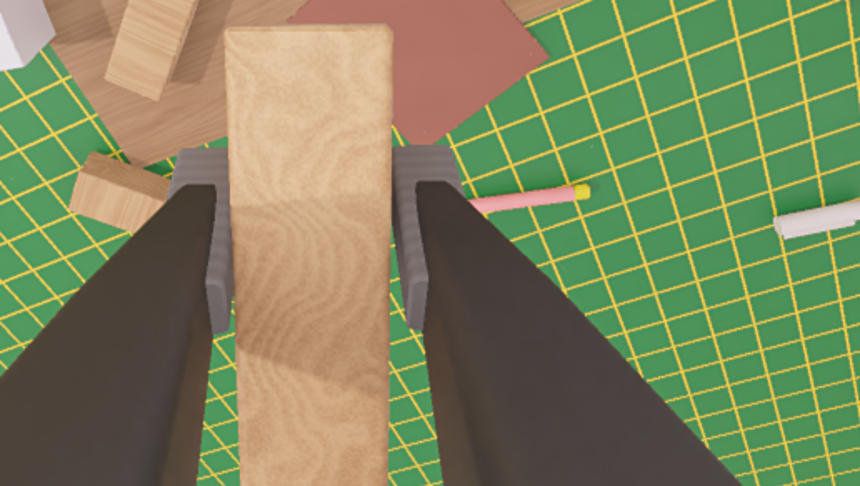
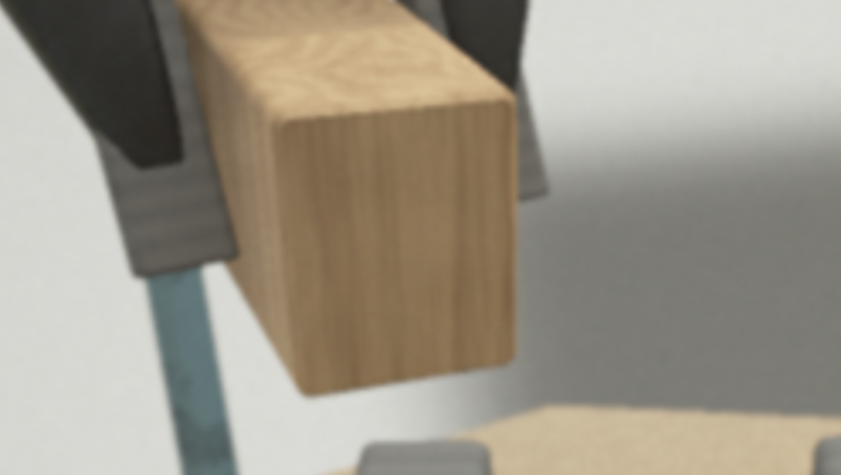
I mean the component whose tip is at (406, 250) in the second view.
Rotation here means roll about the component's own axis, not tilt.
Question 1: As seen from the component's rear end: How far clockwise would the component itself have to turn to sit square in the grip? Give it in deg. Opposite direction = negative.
4.4
